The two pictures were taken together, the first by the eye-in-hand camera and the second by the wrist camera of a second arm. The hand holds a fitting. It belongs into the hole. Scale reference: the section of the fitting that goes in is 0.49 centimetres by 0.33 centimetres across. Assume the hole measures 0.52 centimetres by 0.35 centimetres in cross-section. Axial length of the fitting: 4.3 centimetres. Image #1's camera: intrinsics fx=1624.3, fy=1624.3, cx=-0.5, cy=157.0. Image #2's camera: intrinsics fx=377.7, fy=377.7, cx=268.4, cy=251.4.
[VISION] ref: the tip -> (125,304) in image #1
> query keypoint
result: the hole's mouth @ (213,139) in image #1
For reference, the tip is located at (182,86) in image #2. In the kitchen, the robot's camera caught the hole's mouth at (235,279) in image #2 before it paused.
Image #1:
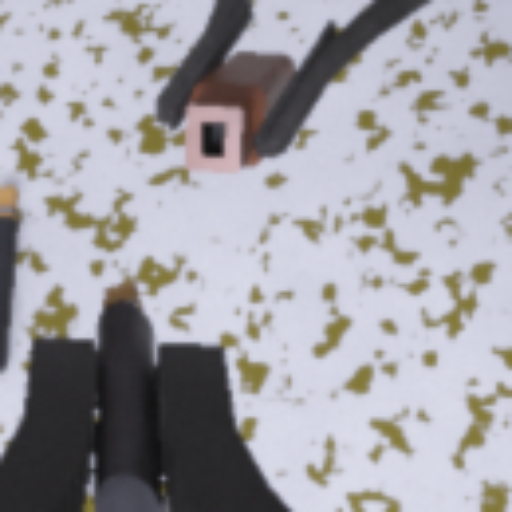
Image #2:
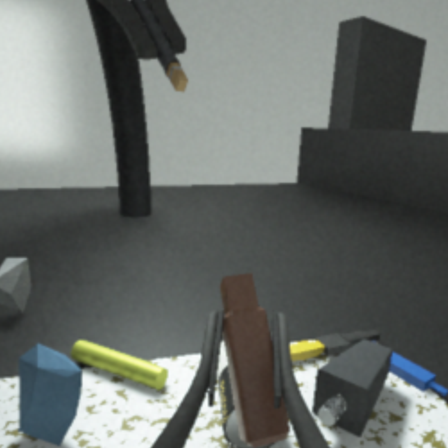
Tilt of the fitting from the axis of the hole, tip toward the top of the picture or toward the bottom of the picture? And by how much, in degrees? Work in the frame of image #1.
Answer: 4° up
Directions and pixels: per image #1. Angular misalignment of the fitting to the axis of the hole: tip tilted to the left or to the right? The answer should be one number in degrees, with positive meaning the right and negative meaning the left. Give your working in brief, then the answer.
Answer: Tip at (125,304)
30 mm back along its center line: (127,437)
If it were straight, that would be at (38,410)
The difference has a component of 86.4 px to the right
At about 11.41 px/mm, that's 86.4 / 11.41 = 7.6 mm
Its back end leans asin(7.6 / 30) = 15° that way, so its tip points to the left
=> -15
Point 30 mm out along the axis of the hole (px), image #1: (165,188)
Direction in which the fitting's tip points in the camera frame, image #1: [0.07, -0.29, 0.96]
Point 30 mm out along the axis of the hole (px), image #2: (217,186)
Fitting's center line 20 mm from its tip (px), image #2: (160,45)
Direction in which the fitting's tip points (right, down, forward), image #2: [0.45, 0.84, -0.29]
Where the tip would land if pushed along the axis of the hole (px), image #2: (216,284)
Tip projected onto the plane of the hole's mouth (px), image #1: (248,156)
